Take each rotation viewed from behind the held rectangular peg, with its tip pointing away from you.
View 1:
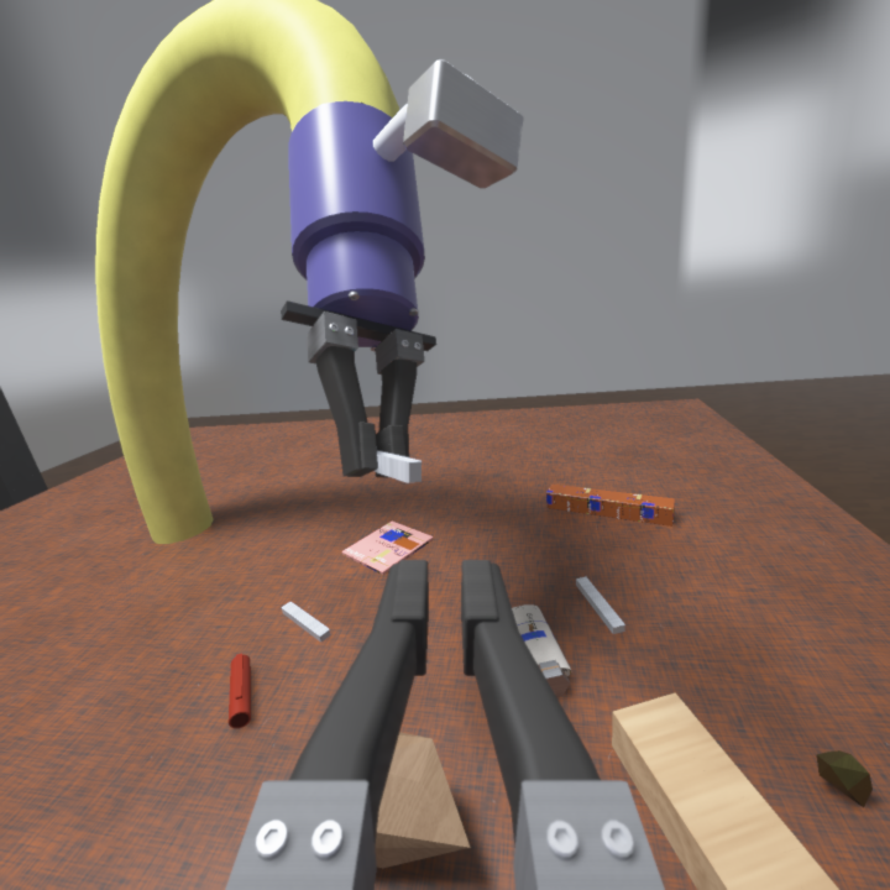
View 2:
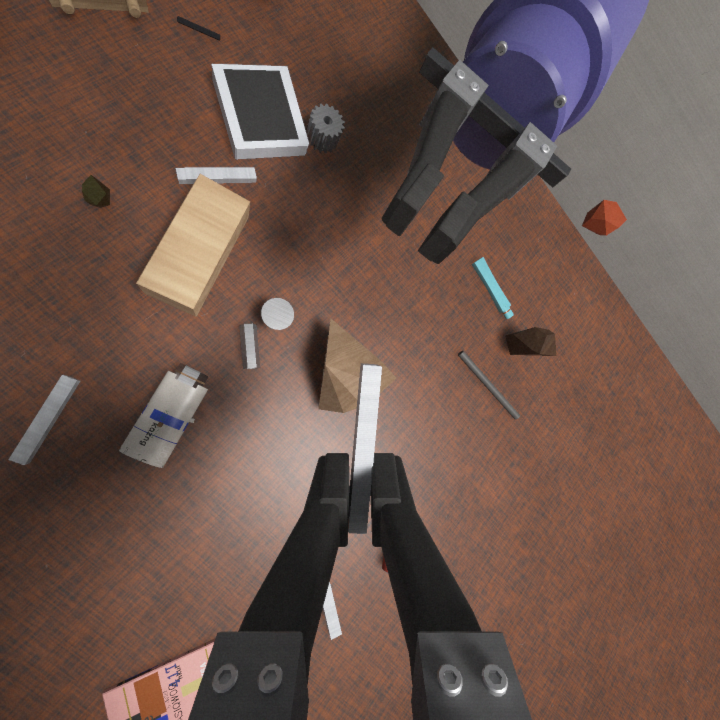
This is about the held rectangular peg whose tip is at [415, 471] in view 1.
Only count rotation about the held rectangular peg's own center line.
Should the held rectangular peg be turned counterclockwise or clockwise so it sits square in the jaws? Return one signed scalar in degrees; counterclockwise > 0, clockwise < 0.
6
